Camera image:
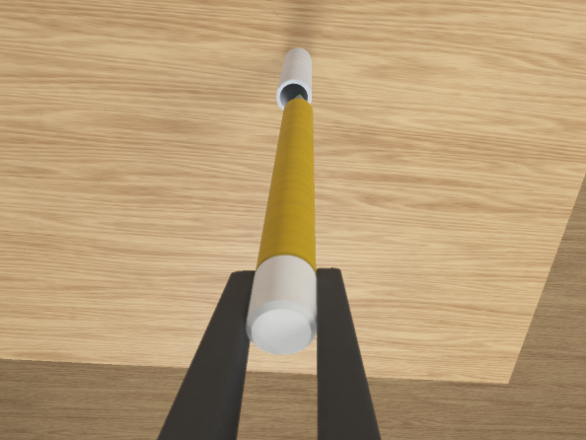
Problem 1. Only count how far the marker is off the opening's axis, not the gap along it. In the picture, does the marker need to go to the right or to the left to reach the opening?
It needs to go to the left.
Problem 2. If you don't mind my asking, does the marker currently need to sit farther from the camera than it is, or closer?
farther
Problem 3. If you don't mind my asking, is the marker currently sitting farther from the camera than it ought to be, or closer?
closer
